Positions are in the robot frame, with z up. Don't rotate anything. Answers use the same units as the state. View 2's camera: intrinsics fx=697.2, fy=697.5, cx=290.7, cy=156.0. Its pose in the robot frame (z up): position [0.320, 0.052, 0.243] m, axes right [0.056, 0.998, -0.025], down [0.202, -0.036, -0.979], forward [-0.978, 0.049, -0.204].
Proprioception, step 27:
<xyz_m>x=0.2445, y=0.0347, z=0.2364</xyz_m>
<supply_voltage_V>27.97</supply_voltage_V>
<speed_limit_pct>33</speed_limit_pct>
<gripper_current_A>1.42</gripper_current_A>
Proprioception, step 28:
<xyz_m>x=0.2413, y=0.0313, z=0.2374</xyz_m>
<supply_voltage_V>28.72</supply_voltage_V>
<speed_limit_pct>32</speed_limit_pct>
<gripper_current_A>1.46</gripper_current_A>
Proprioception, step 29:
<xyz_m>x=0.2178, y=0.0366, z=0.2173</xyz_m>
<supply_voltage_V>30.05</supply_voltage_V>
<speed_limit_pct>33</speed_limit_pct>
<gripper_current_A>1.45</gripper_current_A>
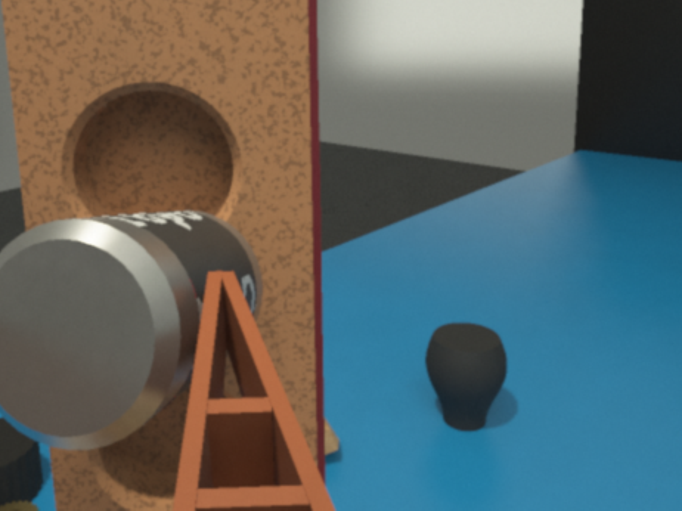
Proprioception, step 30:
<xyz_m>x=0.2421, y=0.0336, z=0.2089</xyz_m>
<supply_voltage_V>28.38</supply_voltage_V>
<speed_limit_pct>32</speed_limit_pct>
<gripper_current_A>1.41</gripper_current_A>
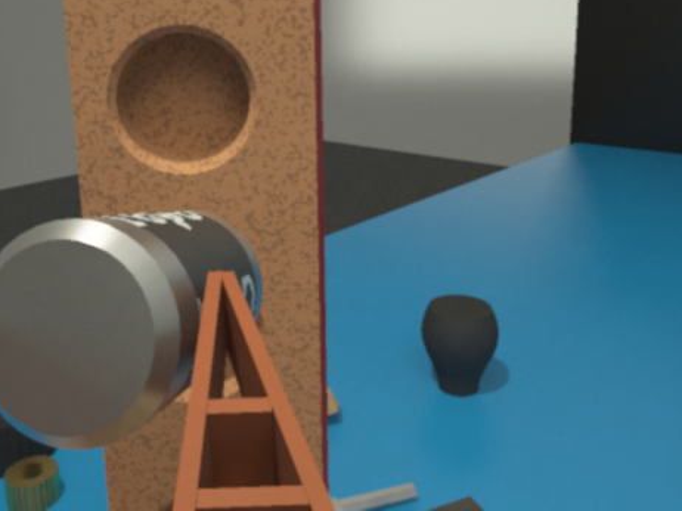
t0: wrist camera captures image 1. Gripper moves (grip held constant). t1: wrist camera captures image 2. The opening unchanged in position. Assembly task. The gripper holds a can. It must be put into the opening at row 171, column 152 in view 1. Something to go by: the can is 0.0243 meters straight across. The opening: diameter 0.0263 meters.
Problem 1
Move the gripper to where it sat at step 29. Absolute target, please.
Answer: x=0.2178, y=0.0366, z=0.2173
